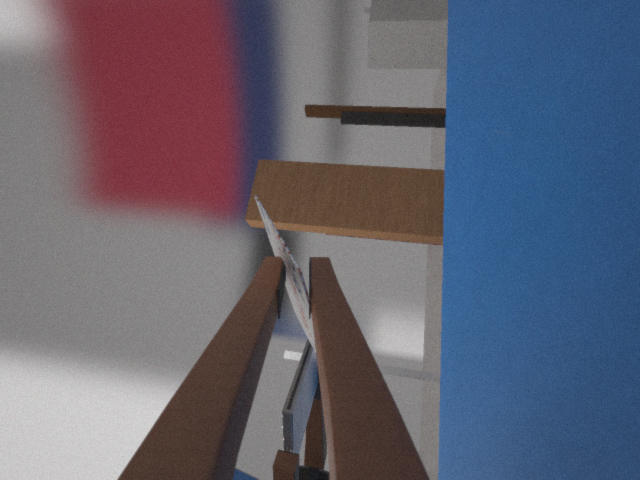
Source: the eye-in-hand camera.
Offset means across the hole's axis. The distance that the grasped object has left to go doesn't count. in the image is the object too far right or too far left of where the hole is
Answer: too far right
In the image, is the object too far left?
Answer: No
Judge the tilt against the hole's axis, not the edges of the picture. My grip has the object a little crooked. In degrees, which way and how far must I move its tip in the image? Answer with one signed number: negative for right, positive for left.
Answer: 11°
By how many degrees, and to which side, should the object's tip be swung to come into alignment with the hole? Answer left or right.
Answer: 11 degrees, left
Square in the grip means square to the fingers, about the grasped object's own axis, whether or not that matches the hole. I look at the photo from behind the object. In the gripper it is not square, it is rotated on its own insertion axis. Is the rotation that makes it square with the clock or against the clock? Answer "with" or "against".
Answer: with
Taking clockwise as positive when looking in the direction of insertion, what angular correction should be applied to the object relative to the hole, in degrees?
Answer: 35°
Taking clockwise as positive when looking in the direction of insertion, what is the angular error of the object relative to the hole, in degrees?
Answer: -35°
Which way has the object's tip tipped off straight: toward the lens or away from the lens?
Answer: Away from the lens, by 17°.
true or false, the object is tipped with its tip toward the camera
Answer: false
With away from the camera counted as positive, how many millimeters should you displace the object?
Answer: -4 mm
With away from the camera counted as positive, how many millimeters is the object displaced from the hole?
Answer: 4 mm
